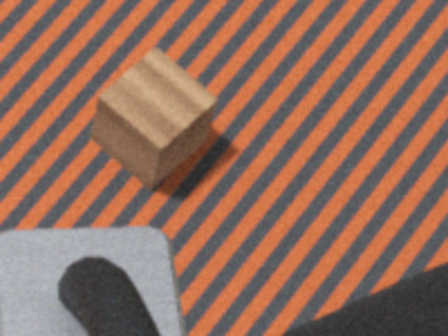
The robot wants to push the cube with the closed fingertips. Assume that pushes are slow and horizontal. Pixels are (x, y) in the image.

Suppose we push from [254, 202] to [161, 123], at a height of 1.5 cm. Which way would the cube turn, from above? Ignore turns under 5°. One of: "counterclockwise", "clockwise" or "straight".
straight
